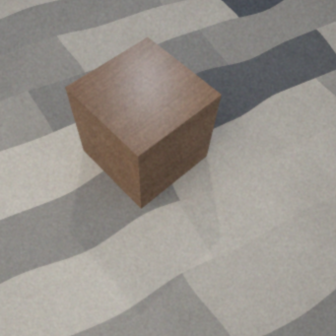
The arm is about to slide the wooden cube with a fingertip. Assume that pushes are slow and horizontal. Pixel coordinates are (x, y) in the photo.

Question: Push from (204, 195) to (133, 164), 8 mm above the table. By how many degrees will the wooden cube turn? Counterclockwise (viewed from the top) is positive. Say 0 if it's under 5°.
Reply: -34
